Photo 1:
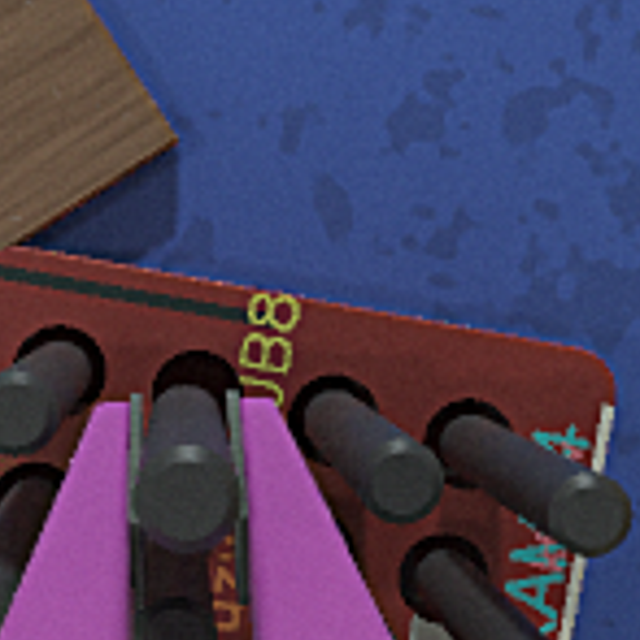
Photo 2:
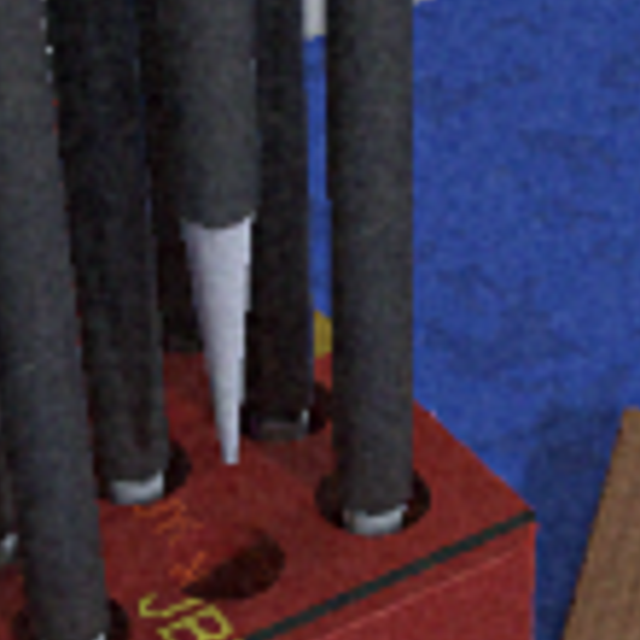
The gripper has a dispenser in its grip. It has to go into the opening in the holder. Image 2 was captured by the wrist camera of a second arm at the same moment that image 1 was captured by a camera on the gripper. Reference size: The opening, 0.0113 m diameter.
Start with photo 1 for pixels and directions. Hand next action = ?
It's lined up and straight, so push it straight in.

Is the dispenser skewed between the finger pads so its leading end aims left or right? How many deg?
0 degrees

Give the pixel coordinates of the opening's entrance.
(197, 396)

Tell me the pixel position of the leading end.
(184, 404)

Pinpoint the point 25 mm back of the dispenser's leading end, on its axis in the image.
(185, 421)

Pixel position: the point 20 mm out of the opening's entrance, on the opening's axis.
(200, 407)

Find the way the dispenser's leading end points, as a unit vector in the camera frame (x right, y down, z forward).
[-0.06, -0.04, 1.00]

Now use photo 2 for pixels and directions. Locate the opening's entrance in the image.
(224, 562)

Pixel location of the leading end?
(229, 460)

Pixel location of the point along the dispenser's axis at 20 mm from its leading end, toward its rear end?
(218, 260)

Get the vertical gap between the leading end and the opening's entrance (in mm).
10 mm

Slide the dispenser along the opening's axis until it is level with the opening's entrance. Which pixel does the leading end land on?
(235, 552)

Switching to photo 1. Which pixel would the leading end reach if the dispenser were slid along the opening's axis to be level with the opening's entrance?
(184, 399)

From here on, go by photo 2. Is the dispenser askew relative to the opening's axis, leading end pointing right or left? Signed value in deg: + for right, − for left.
0
